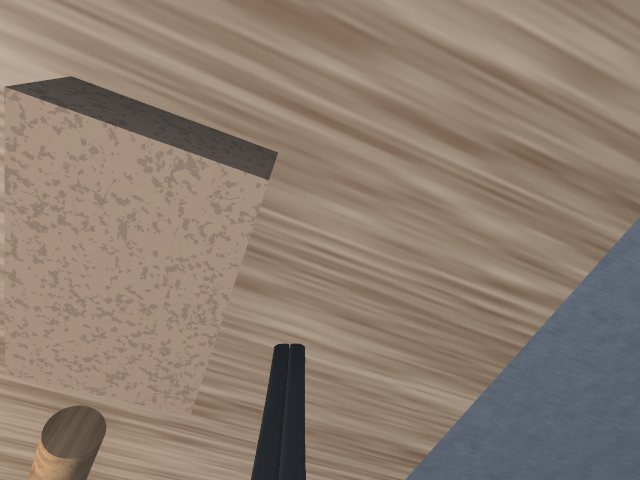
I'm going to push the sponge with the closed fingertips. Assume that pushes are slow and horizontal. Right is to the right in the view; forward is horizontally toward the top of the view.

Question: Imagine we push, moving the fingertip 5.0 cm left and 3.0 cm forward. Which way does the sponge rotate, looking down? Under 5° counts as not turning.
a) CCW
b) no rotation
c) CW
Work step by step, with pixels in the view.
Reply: The push goes from (290, 350) to (137, 284).
In the view, it goes mostly left.
The center of mass is at (137, 266). Projected to the push's height, it's at (125, 281).
The push's line passes through the center of mass.
Pushing left, through the center of mass, slides it with almost no turn.
Answer: b
